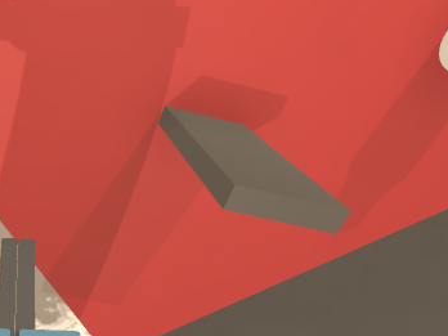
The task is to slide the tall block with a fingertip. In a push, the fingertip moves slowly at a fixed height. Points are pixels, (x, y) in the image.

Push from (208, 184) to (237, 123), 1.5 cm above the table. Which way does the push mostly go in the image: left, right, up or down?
up

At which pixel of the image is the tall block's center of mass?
(235, 158)

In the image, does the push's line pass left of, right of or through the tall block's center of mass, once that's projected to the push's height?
Right of it

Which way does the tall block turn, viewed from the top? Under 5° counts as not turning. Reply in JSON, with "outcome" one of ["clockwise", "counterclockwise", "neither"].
{"outcome": "counterclockwise"}
